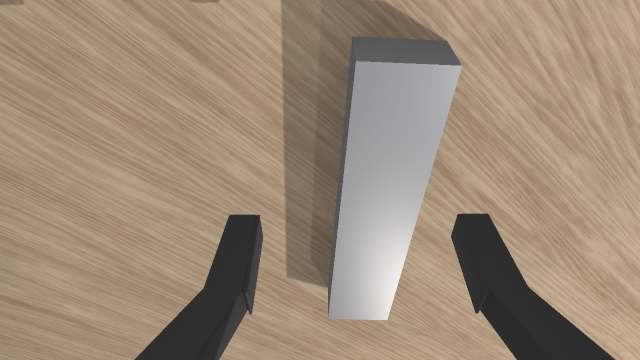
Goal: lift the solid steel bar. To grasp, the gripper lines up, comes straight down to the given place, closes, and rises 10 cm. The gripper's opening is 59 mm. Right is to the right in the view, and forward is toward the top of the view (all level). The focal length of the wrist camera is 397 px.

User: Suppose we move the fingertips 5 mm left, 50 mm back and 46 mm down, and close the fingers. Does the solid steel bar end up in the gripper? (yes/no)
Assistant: no

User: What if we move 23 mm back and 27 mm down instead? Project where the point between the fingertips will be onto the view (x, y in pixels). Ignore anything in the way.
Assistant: (349, 215)

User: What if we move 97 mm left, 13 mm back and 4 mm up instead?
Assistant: (54, 259)

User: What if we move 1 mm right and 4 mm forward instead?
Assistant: (362, 216)

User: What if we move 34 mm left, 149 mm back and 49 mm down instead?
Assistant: (285, 326)
